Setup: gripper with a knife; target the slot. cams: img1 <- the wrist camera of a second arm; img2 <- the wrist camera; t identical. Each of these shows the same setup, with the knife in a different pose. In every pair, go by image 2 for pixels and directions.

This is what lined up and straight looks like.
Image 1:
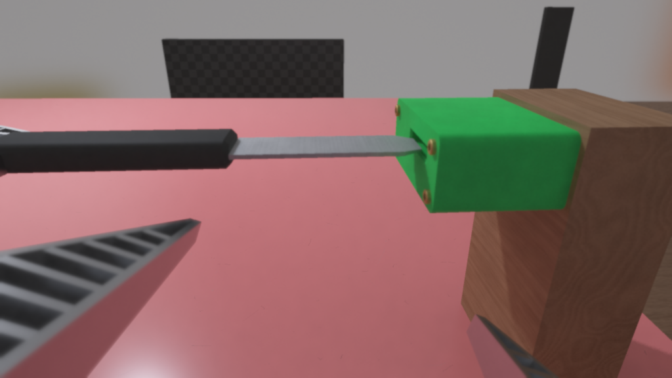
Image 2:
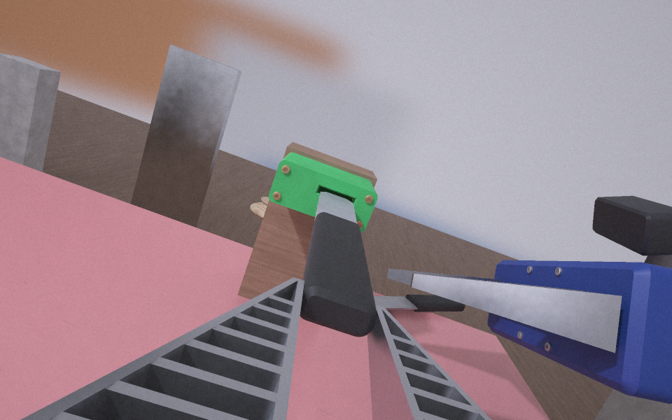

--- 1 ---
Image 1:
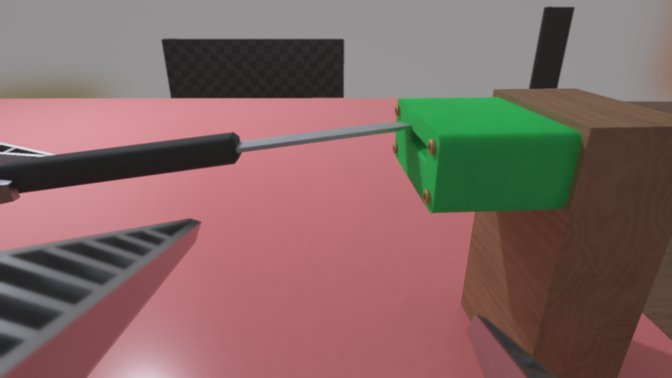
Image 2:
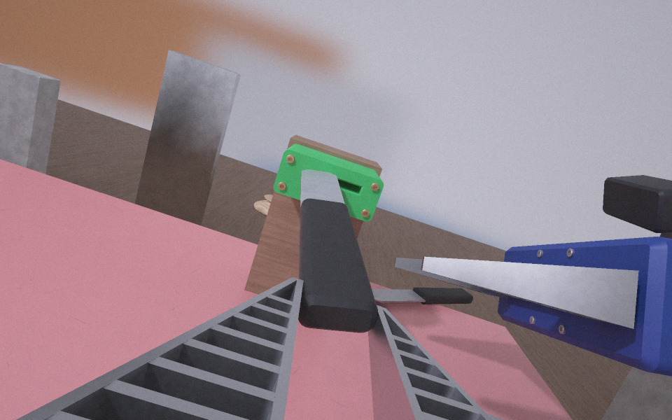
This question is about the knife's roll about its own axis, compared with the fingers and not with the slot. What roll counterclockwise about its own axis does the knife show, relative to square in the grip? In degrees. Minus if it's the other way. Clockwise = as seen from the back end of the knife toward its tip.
10
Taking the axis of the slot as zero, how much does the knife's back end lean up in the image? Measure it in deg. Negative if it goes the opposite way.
-7
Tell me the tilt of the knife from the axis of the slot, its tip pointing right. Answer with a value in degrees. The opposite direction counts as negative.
-4

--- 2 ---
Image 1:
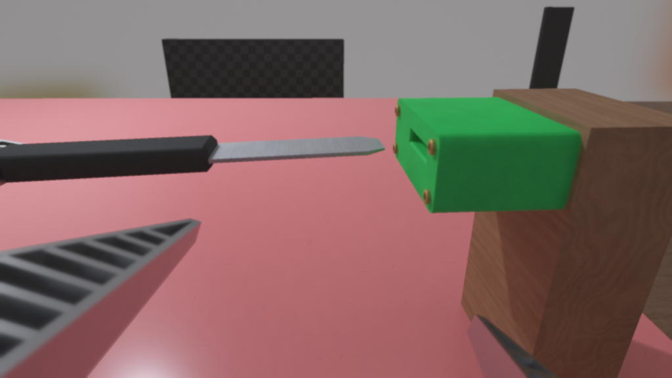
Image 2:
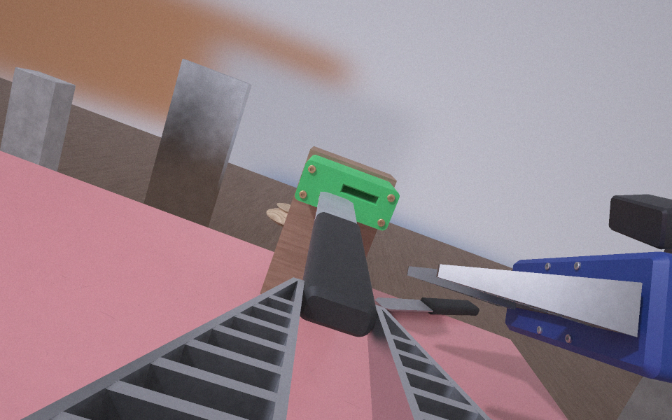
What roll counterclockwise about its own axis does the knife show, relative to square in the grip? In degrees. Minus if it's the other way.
0
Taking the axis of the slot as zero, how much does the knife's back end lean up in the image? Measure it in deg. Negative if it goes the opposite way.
-2
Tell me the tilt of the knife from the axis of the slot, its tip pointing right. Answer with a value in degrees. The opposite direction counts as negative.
-1
